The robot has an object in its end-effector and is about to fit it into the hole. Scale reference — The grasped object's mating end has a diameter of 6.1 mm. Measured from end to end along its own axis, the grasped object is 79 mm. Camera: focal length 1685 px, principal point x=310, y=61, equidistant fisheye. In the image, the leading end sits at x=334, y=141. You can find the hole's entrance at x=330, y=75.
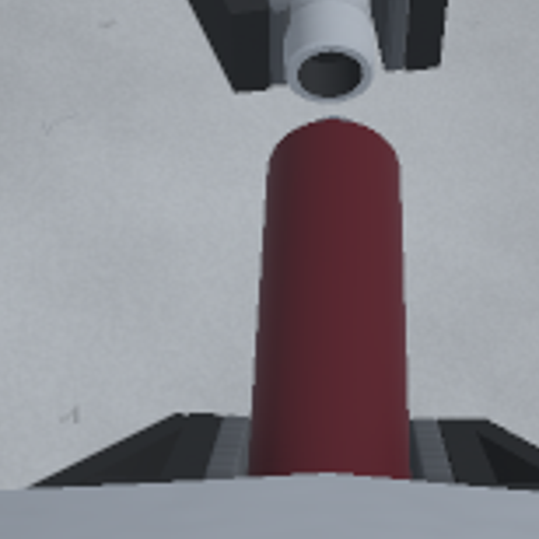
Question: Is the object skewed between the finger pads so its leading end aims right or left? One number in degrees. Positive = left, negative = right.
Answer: 0

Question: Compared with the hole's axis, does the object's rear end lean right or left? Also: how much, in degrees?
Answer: left, 3 deg

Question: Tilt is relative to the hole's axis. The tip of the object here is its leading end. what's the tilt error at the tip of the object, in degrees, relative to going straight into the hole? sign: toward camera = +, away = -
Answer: -11°

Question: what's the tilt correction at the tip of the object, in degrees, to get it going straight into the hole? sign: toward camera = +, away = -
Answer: +11°

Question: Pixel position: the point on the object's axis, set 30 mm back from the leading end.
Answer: x=330, y=368

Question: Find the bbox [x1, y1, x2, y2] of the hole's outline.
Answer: [297, 51, 362, 97]

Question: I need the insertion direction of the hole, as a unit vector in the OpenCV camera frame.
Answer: [-0.03, -0.70, 0.71]

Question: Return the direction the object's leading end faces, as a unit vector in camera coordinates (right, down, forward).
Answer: [0.02, -0.56, 0.83]

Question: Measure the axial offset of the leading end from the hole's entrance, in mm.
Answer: 9 mm

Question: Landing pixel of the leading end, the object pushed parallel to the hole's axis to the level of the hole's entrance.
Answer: x=330, y=75
